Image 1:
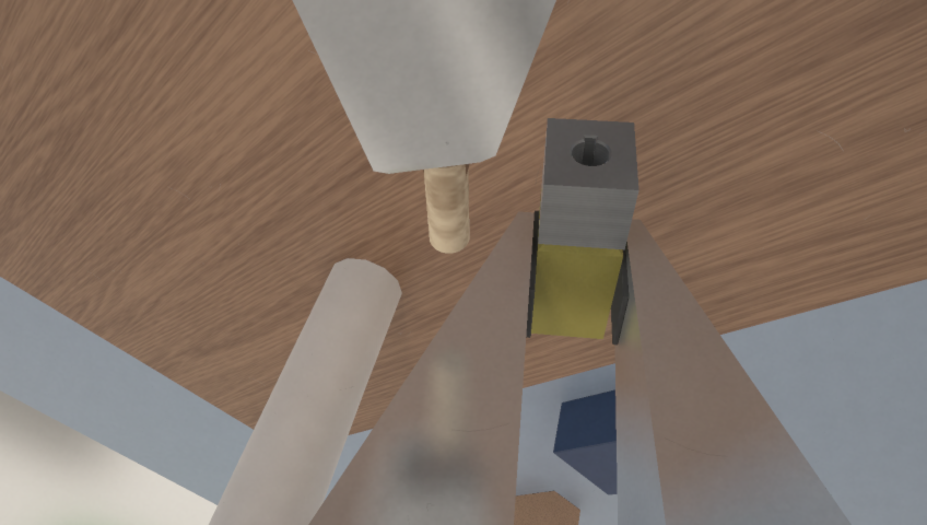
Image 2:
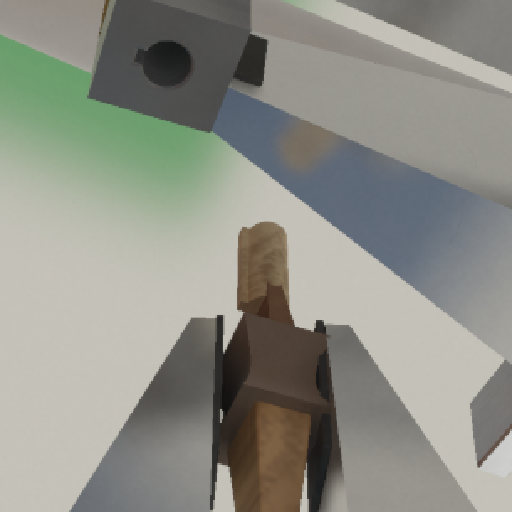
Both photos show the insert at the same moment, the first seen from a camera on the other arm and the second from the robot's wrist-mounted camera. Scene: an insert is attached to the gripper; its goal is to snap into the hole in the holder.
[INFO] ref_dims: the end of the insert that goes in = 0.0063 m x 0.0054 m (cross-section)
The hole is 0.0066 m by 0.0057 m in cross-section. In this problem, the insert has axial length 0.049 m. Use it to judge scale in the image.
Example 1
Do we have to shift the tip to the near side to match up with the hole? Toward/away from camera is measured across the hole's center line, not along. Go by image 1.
No
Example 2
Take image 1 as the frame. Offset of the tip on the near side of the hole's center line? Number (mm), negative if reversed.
19.5
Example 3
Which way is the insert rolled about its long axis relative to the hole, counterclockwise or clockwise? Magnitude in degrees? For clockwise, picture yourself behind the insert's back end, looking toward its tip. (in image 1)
0°
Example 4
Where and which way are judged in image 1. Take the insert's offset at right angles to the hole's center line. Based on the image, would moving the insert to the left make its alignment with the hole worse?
Yes
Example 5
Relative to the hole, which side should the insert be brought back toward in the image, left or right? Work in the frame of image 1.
Right
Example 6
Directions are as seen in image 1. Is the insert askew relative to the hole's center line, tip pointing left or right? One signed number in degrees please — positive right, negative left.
0
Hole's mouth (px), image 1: (590, 152)
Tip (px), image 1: (449, 239)
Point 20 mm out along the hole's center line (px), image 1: (609, 33)
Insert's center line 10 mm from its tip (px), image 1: (446, 184)
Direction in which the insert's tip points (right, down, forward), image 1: [0.02, 0.66, 0.76]
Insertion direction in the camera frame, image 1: [0.03, 0.64, 0.77]
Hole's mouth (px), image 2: (166, 65)
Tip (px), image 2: (266, 237)
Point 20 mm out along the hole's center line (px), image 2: (158, 164)
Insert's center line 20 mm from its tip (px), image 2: (267, 341)
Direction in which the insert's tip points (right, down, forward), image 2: [0.11, -0.72, 0.69]
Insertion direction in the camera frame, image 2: [0.10, -0.72, 0.68]
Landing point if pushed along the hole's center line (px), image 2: (266, 236)
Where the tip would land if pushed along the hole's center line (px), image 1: (449, 240)
